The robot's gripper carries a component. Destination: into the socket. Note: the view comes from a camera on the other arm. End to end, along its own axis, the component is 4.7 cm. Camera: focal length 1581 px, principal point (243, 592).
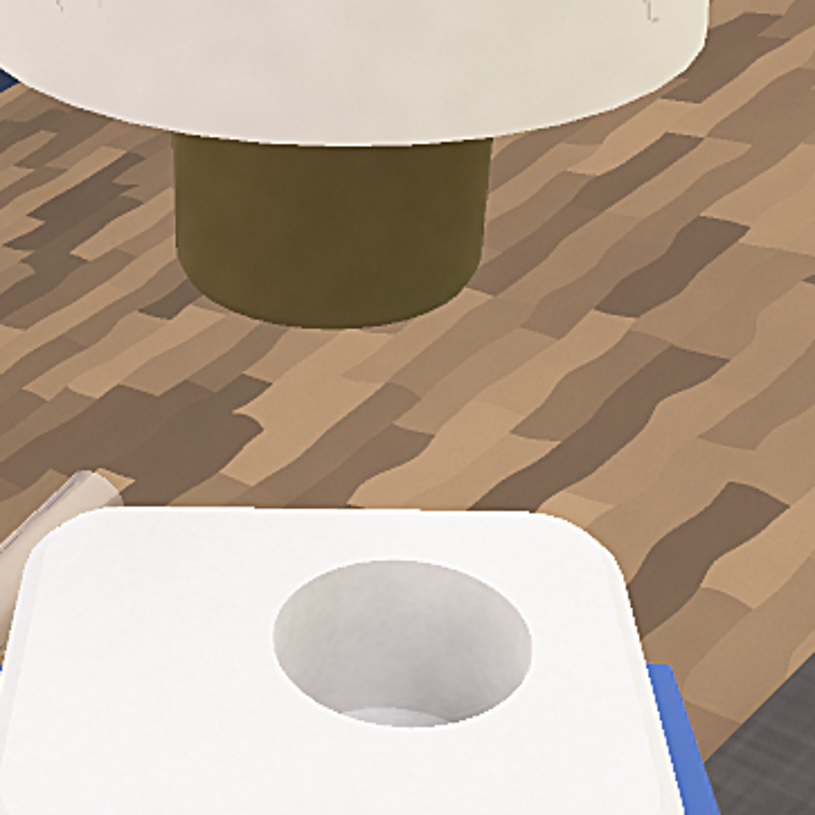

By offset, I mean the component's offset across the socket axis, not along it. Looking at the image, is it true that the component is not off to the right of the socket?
Yes
